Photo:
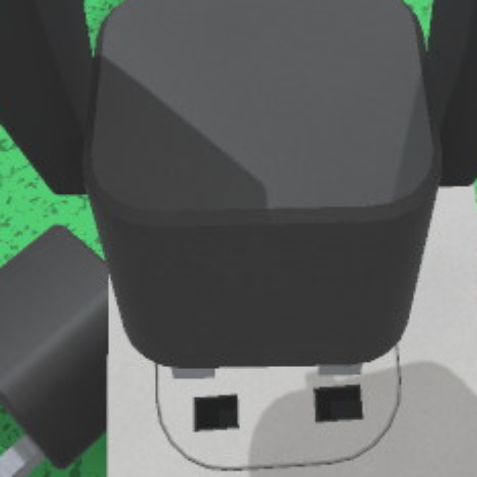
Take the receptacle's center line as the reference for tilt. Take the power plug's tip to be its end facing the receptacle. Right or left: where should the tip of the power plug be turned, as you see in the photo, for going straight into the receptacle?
right
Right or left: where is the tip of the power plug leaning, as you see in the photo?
left
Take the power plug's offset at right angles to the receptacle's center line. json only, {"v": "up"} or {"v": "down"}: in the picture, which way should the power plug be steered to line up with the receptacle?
{"v": "down"}
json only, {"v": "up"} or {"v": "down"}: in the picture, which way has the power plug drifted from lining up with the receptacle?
{"v": "up"}
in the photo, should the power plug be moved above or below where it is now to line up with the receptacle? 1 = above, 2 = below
2
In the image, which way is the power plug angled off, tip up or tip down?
Tip down
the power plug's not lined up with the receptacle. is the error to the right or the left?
to the right
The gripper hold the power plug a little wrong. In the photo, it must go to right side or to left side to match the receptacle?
Left side
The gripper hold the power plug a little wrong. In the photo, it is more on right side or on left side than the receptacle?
Right side
